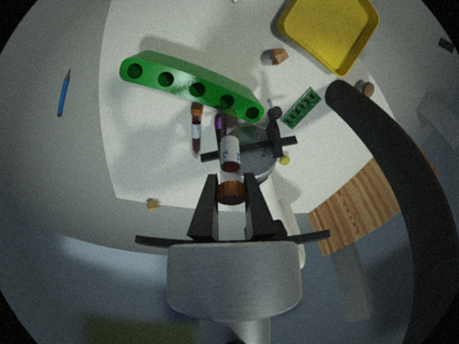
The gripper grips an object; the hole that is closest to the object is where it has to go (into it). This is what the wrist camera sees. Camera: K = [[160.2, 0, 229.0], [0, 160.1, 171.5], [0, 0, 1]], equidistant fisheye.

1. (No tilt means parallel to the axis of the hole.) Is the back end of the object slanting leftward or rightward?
It slants leftward.

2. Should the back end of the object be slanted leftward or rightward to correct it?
It should be slanted rightward.

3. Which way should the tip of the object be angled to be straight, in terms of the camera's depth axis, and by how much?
Away from the camera, 6°

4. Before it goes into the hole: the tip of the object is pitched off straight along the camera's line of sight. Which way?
Toward the lens

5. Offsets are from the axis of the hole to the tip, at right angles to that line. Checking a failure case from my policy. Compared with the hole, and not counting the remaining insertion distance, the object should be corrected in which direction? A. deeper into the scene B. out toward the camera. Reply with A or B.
B

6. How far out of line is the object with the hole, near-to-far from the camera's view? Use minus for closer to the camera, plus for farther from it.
+3.4 mm
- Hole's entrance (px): x=226, y=101
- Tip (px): x=228, y=107
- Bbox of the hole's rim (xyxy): [218, 94, 234, 108]
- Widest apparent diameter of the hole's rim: 16 px
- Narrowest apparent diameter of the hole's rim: 14 px
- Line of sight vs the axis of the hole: 25°
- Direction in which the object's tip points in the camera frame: [-0.02, -0.84, 0.54]

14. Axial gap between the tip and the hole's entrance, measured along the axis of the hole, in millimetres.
Can't tell exactly at this size: roughly 2 to 23 mm. A closer look would settle it.
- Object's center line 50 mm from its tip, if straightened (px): x=235, y=131
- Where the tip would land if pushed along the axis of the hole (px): x=227, y=103
